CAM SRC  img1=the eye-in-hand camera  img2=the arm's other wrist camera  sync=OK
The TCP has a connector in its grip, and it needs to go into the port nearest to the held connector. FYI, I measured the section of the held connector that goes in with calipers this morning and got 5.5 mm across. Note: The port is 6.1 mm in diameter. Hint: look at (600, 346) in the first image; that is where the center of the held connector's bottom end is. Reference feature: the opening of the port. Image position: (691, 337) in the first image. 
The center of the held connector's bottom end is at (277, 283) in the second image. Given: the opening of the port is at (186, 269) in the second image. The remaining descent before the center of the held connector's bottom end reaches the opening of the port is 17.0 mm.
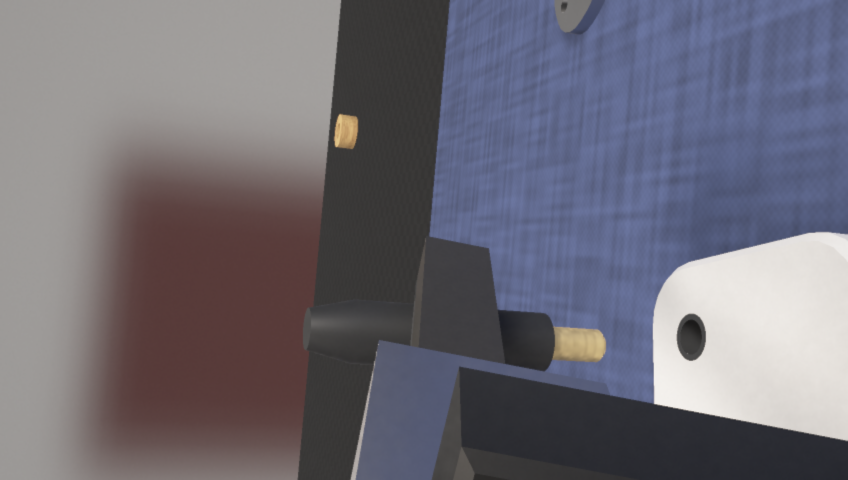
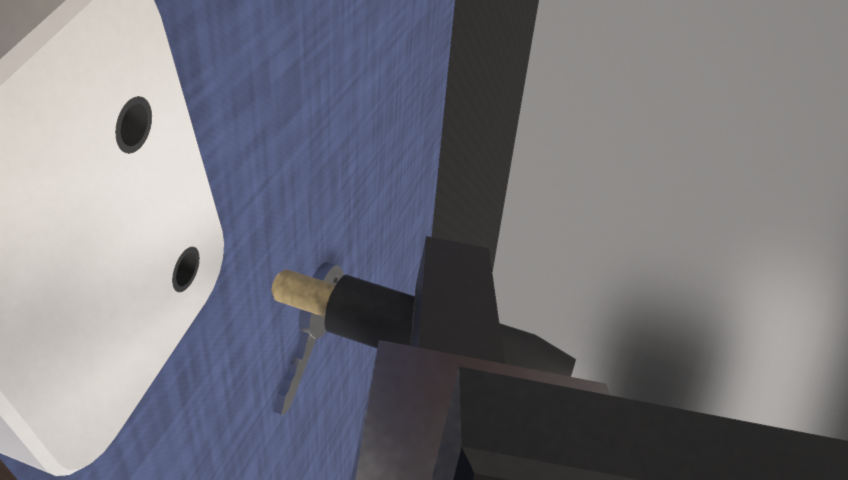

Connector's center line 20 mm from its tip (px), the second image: (388, 319)
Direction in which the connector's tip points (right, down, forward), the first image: [0.95, 0.09, 0.30]
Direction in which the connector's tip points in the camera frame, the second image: [-0.93, -0.28, 0.22]
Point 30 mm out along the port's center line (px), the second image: (345, 322)
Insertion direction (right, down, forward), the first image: [0.95, 0.09, 0.30]
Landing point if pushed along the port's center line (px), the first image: (686, 351)
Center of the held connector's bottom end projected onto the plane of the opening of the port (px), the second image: (187, 254)
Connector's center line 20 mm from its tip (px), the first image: (490, 339)
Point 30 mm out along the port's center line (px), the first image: (534, 326)
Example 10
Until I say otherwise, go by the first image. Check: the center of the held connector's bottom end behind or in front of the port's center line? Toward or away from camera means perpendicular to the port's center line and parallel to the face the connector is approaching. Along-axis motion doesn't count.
Behind
